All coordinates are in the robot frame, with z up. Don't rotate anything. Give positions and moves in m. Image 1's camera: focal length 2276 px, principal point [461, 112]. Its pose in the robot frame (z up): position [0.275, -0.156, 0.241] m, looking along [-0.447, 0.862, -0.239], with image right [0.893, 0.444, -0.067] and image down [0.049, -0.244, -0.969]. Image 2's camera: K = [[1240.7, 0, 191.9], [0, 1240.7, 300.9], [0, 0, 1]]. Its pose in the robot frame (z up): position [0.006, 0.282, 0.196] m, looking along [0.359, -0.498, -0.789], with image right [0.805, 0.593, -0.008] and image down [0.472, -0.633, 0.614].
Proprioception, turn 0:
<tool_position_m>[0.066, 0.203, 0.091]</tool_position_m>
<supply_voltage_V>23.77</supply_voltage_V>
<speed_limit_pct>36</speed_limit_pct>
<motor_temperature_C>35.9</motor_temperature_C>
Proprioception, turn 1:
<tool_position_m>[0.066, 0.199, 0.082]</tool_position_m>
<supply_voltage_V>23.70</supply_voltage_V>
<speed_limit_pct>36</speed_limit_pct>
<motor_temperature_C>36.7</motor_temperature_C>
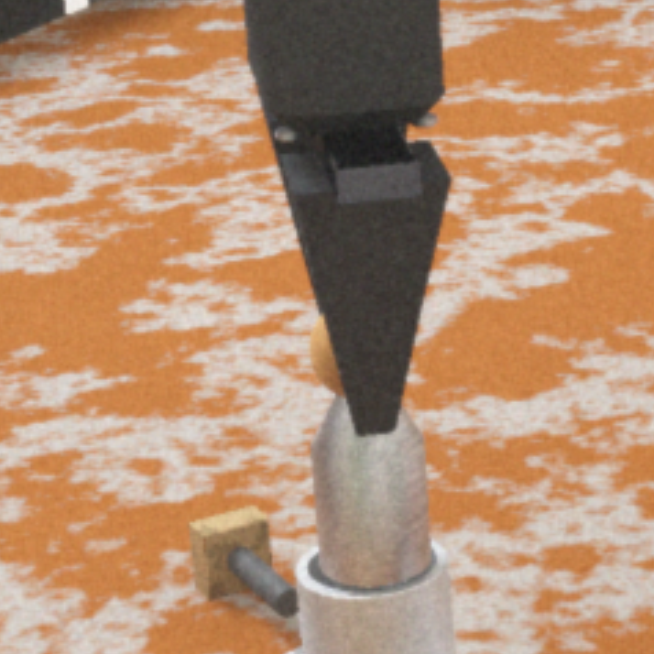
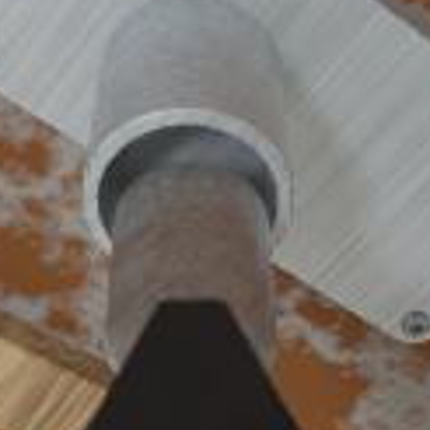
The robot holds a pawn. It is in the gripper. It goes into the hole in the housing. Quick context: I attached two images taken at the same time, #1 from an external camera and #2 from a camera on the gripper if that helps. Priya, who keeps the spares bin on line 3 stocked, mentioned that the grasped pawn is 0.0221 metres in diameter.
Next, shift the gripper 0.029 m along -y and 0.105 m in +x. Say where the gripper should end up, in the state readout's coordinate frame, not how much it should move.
[0.171, 0.170, 0.082]
